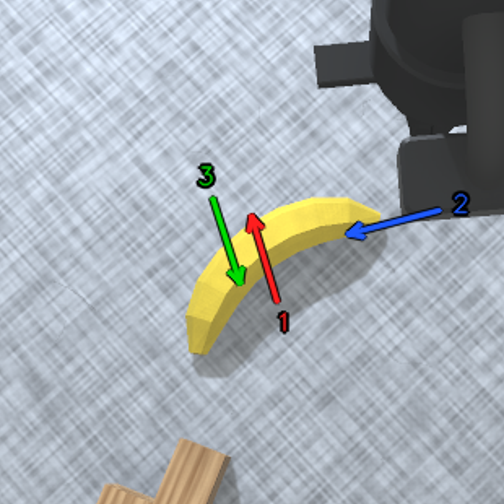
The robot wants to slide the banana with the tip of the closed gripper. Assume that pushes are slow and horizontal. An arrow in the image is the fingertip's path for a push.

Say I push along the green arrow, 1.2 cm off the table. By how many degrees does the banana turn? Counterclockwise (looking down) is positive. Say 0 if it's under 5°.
28
